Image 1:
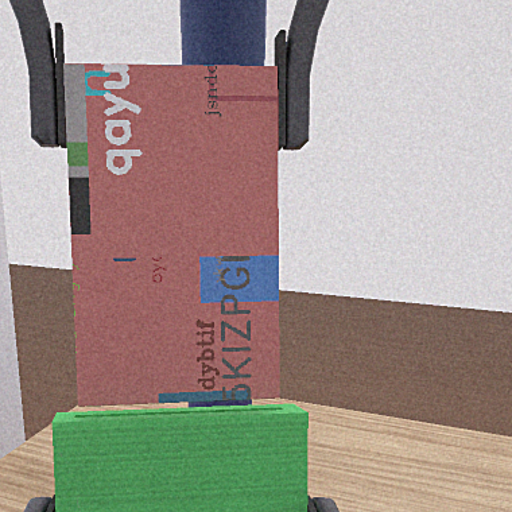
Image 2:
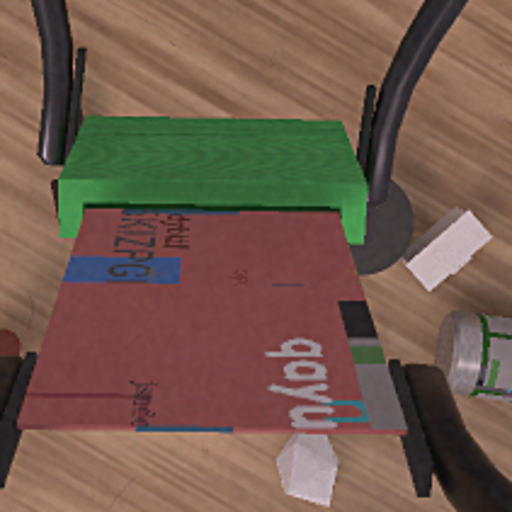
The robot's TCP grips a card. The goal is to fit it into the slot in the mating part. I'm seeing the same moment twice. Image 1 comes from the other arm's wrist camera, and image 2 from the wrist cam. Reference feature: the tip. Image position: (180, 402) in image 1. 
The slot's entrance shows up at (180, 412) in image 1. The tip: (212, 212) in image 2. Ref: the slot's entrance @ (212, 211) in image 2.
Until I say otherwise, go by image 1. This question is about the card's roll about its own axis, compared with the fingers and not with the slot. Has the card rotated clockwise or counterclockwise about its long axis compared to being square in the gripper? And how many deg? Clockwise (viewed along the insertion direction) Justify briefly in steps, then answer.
Across its tip, its midline runs from (83, 406) to (274, 398)
Square in the fingers, that would run from (83, 406) to (274, 398)
So it's rolled about 0°
So: 0 degrees

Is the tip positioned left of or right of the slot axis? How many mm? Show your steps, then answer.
Tip at (180, 402), slot at (180, 412)
Gap along the axis ≈ 2.9 mm
Pushed straight in, it lands at (180, 413)
Its miss has a component of 0.5 px right
Scale that way ≈ 3.73 px/mm
Offset = 0.5 / 3.73 = 0.1 mm
So: 0.1 mm right

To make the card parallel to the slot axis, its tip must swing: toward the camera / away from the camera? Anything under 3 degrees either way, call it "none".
none
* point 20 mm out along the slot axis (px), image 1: (178, 338)
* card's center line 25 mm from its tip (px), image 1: (178, 308)
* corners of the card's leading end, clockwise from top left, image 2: (92, 208), (331, 212), (331, 216), (92, 212)
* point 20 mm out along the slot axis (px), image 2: (211, 246)
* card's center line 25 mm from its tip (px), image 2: (212, 257)
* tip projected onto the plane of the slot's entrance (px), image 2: (212, 207)
